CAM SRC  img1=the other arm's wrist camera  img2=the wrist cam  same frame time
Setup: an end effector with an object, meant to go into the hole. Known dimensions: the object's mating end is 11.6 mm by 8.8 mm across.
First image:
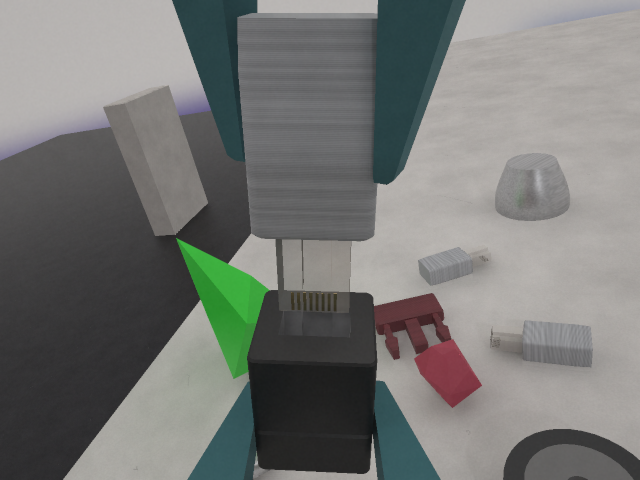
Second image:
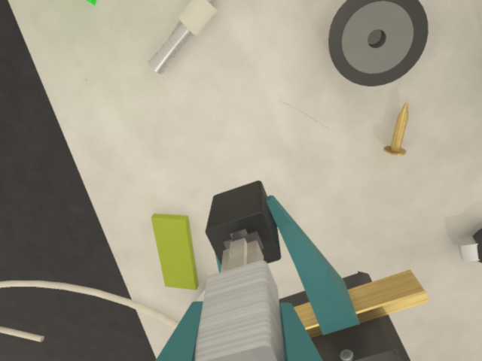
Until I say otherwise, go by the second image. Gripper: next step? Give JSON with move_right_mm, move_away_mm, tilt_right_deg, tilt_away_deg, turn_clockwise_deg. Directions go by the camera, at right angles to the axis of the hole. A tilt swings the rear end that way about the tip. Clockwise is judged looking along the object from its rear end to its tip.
{"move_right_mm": 0.0, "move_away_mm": 0.1, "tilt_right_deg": 0, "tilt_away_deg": 0, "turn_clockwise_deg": 0}
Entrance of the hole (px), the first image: (315, 322)
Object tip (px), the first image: (315, 301)
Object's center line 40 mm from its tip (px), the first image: (313, 52)
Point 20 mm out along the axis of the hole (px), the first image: (314, 220)
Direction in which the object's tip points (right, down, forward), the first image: [0.00, 0.88, 0.48]
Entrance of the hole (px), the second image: (243, 245)
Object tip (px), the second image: (243, 253)
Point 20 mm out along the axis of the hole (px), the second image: (242, 284)
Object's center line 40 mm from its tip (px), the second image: (240, 355)
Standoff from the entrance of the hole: 4.6 mm
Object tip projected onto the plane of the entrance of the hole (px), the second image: (243, 245)
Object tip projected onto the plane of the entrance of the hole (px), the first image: (315, 322)
